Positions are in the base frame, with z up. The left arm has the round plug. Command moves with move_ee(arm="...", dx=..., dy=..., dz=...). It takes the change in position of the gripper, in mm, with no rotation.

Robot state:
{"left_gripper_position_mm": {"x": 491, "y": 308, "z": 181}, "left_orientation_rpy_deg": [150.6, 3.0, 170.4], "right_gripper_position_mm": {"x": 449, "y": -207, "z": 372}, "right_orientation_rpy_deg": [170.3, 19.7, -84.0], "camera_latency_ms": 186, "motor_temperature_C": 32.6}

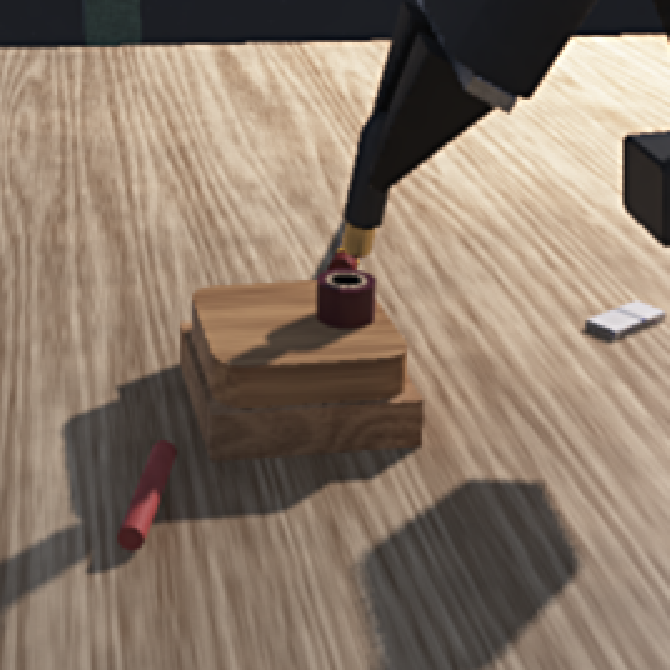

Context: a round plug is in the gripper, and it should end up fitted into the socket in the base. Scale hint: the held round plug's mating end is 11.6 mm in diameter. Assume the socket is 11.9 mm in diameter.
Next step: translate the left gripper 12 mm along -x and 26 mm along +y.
move_ee(arm="left", dx=-12, dy=26, dz=0)
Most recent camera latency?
186 ms
